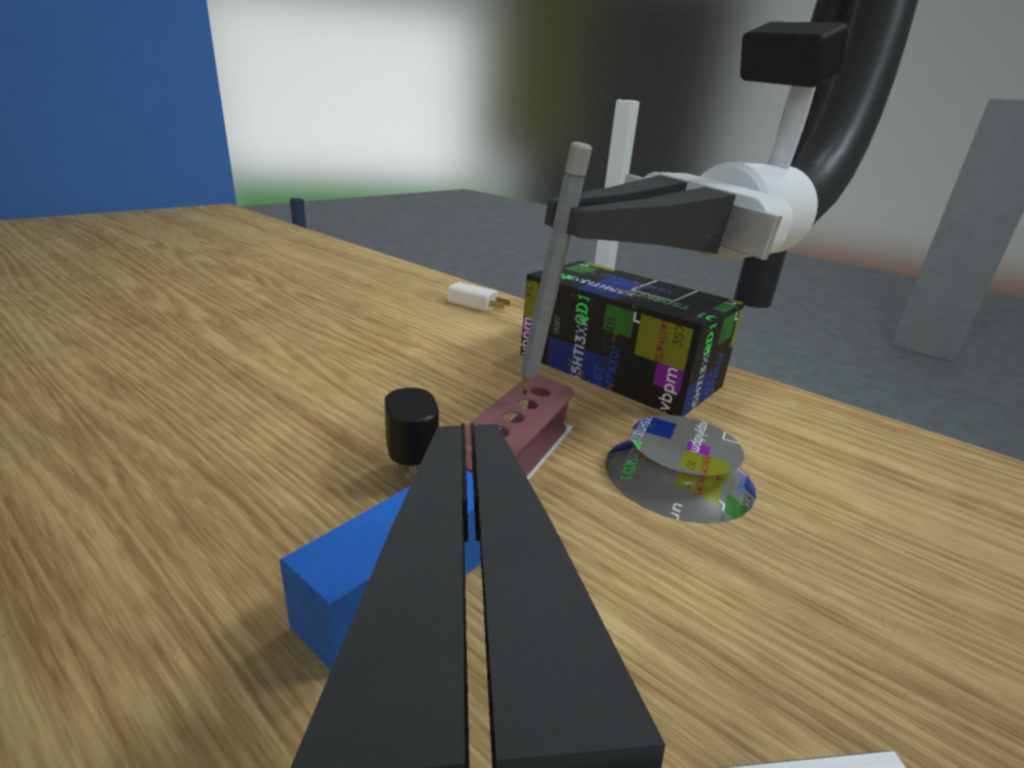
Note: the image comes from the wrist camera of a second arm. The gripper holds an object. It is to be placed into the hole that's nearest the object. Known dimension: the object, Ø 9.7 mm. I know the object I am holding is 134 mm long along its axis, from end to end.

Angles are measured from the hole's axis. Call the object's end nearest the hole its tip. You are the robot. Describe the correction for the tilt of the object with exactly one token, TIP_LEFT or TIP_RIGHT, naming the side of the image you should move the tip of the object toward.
TIP_RIGHT
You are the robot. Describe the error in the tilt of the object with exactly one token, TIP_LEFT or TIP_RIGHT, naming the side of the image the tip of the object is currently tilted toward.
TIP_LEFT
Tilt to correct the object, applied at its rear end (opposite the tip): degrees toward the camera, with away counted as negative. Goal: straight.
-3°
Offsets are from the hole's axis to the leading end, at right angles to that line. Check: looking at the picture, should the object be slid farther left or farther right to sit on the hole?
Farther right
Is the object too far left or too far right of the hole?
left
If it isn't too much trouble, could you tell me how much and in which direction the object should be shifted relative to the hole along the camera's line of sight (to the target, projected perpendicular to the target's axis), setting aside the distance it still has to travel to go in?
2.9 mm away from the camera
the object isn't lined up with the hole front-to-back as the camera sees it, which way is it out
forward, toward the camera
